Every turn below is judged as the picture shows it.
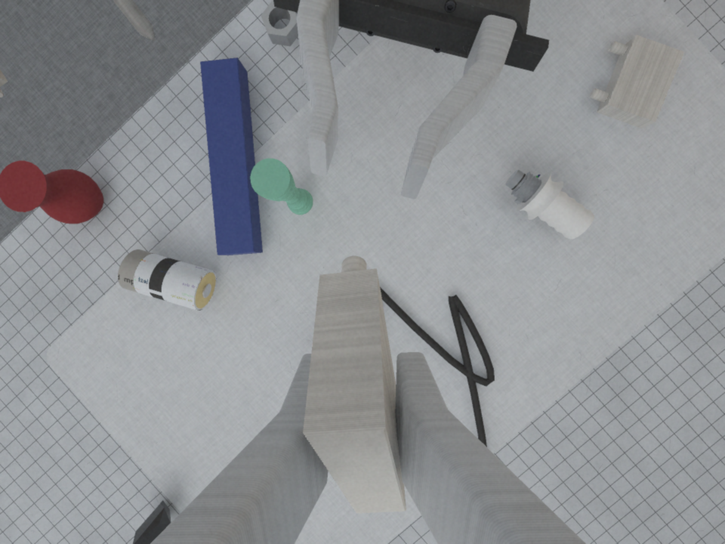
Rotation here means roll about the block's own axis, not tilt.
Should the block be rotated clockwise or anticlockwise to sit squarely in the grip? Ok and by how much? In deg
clockwise, 8°
